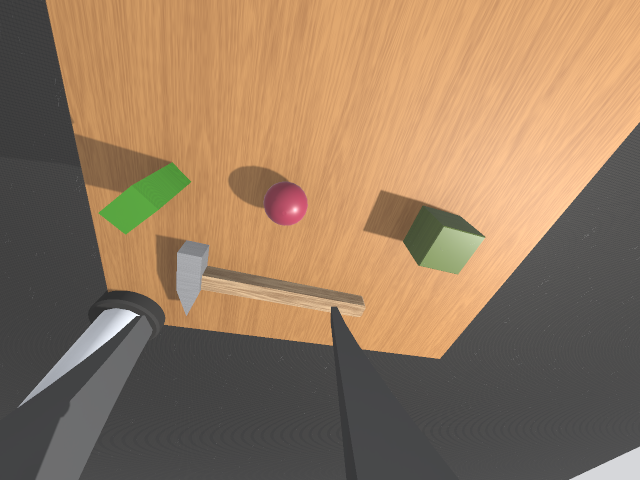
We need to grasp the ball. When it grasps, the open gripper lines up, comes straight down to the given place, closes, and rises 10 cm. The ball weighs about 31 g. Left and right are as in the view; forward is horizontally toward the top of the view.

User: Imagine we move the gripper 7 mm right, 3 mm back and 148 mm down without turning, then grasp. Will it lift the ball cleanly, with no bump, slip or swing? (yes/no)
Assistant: yes

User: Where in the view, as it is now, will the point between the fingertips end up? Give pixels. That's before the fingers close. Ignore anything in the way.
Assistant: (279, 206)

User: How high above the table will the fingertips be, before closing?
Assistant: 29 mm
